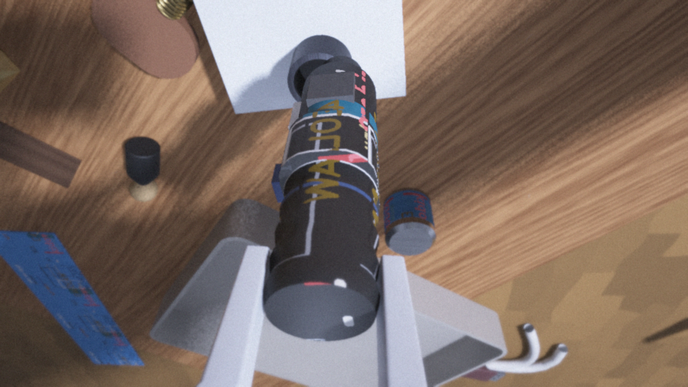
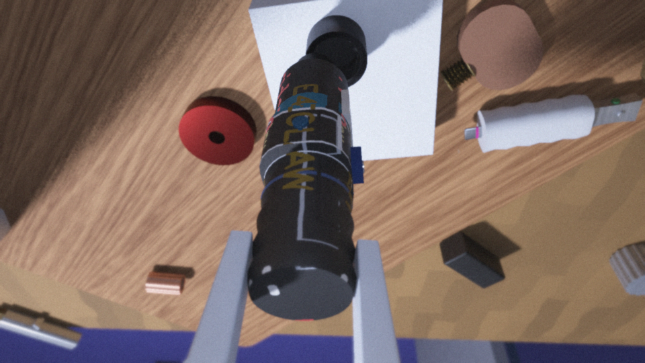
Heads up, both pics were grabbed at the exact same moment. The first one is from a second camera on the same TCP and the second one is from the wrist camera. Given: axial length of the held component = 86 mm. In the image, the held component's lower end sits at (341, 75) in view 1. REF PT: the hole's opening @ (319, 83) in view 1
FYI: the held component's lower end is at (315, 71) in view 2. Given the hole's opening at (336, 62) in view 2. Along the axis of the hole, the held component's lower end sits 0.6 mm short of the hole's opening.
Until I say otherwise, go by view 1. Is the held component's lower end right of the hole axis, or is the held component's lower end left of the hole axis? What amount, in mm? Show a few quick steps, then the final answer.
Tip at (341, 75), hole at (319, 83)
Gap along the axis ≈ 0.6 mm
Pushed straight in, it lands at (341, 74)
Its miss has a component of 20.6 px right
Scale that way ≈ 3.07 px/mm
Offset = 20.6 / 3.07 = 6.7 mm
Answer: Right, 6.7 mm

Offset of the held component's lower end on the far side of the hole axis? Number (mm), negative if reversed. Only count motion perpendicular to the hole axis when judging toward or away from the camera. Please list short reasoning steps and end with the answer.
View 1: tip at (341, 75), hole at (319, 83)
View 2: tip at (315, 71), hole at (336, 62)
Let g be the gap along the axis, d the offset away from view 1's camera, and s the offset to the right in view 1
s ≈ 6.7 mm
In view 1 it looks -3.5 mm out along the axis: 0.5 g + 0.86 d - 0.04 s = -3.5
In view 2 it looks 3.1 mm out along the axis: 0.46 g - 0.88 d - 0.11 s = 3.1
Solving: g = 0.5 mm, d = -4.1 mm
Answer: -4.1

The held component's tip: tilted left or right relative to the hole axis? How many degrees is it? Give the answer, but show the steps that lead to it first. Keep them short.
Tip at (341, 75)
50 mm back along its center line: (332, 179)
If it were straight, that would be at (334, 179)
The difference has a component of 2.2 px left
At about 4.18 px/mm, that's 2.2 / 4.18 = 0.5 mm
Its tail end leans asin(0.5 / 50) = 1° that way, so its tip points right
Answer: Right, 1°

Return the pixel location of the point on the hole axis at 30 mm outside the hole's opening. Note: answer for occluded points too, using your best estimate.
(312, 138)

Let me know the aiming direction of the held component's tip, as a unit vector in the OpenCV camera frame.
[0.04, -0.70, 0.72]

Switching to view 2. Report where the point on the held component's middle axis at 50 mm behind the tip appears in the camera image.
(309, 169)

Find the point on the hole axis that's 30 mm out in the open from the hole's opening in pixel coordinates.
(335, 112)

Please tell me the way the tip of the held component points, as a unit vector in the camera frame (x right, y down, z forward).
[0.02, -0.70, 0.72]

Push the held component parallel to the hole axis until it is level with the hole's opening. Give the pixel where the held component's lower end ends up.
(315, 70)
